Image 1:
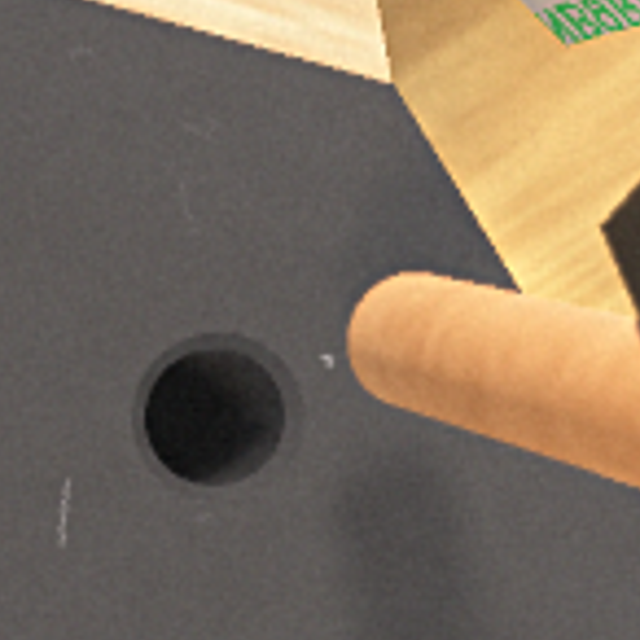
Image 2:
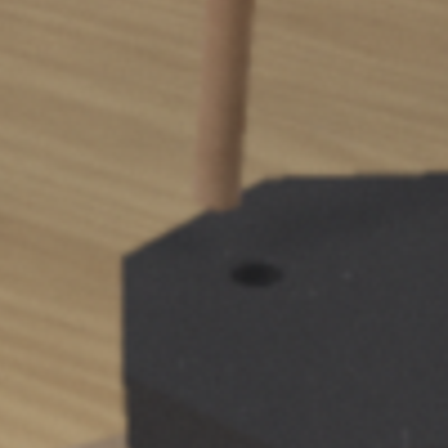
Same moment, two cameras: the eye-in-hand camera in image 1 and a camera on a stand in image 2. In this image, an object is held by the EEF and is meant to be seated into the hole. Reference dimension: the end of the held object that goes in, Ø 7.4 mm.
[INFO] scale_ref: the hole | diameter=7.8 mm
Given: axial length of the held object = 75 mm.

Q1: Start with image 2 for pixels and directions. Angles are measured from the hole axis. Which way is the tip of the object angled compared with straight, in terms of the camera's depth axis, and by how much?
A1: Toward the camera, 5.1°
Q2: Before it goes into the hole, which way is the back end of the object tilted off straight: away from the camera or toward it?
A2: The back end is tilted 5.1° away from the camera.
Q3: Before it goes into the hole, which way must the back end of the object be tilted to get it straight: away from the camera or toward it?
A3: The back end must be tilted 5.1° toward the camera.
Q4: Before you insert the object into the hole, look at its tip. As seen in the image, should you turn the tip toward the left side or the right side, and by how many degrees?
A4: The right side, 6.3 degrees
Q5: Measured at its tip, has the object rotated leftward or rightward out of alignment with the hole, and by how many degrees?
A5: Leftward, 6.3°
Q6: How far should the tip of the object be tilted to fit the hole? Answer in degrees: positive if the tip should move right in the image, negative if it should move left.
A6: +6.3°
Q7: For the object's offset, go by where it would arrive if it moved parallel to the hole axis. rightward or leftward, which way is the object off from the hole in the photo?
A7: leftward
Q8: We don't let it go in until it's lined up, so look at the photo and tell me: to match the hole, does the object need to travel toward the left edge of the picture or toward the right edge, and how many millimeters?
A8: Toward the right edge, 5.9 mm
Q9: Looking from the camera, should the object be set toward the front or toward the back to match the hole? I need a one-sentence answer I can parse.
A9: It should be set toward the front.
